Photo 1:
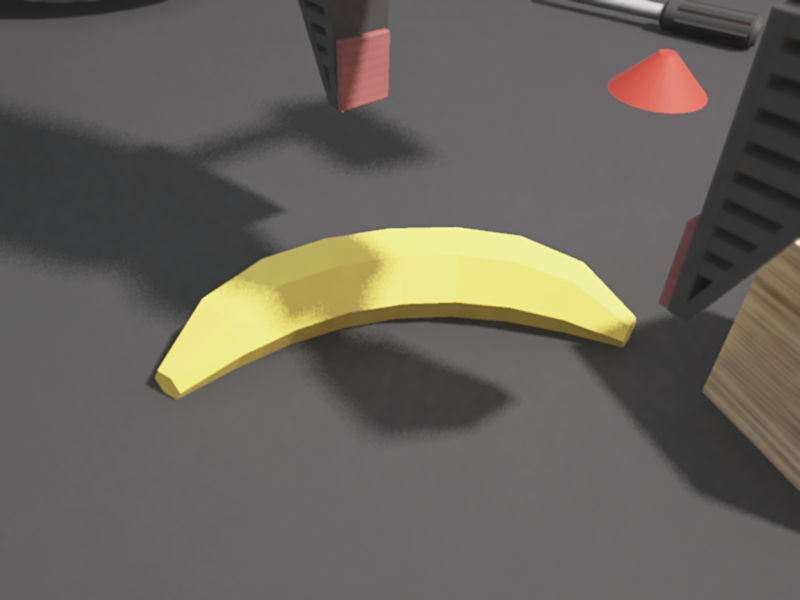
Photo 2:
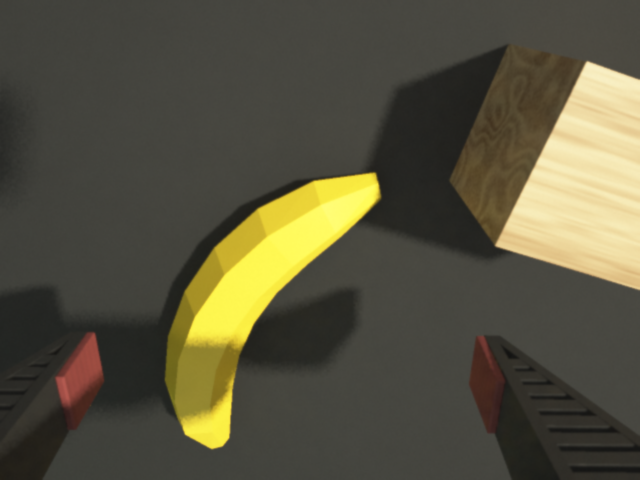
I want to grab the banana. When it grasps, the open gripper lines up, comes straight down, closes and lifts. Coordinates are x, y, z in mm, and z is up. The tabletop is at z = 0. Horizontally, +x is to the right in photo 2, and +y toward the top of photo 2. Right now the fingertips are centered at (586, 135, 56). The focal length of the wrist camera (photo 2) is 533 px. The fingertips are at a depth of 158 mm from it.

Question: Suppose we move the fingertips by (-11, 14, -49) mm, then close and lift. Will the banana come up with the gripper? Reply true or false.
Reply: true

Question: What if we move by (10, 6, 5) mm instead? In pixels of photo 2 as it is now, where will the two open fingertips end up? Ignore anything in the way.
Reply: (123, 350) and (513, 354)
